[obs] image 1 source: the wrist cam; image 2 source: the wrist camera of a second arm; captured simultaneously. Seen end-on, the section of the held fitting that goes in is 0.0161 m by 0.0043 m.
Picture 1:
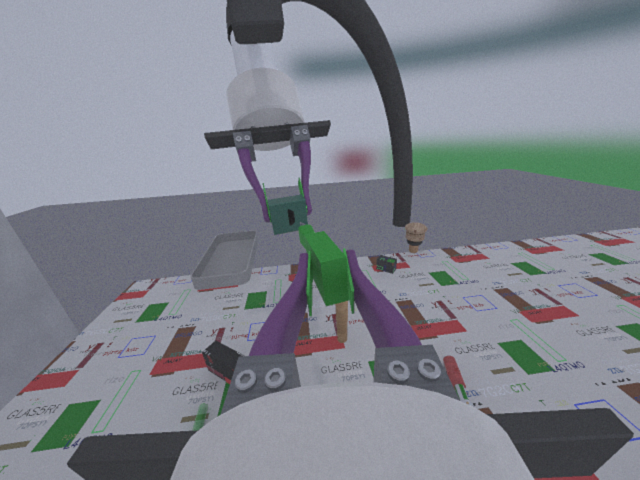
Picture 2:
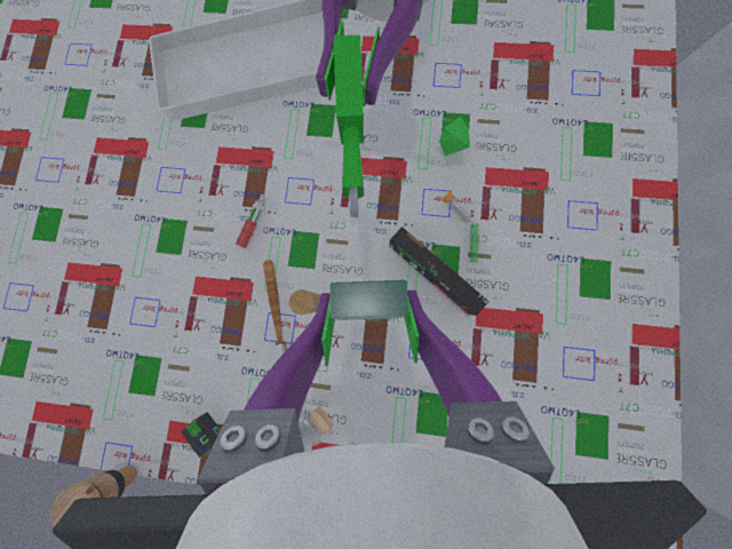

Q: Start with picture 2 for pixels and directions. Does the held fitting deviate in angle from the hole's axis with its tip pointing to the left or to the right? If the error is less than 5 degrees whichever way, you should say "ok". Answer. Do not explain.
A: ok

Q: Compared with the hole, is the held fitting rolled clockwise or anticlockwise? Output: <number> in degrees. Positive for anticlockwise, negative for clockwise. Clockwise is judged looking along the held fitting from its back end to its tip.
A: 0

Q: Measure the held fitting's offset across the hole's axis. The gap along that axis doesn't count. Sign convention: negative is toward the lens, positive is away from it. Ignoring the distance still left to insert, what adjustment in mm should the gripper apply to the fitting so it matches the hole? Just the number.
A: 3.5

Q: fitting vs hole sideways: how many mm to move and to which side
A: 4.3 mm, right

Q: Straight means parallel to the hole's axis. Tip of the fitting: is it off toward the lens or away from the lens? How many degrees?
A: Away from the lens, 8°

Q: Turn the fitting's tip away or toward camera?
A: toward
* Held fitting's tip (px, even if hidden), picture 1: (303, 230)
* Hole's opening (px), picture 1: (291, 217)
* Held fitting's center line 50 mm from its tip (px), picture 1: (317, 253)
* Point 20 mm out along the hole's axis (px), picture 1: (295, 225)
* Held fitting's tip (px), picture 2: (354, 214)
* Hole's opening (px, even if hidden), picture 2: (364, 286)
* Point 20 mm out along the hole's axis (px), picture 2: (363, 249)
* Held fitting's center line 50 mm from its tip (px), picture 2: (351, 123)
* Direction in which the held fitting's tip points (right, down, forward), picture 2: [0.04, 1.00, -0.06]
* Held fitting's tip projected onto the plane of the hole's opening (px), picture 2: (356, 285)
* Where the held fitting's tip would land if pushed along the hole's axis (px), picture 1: (295, 213)
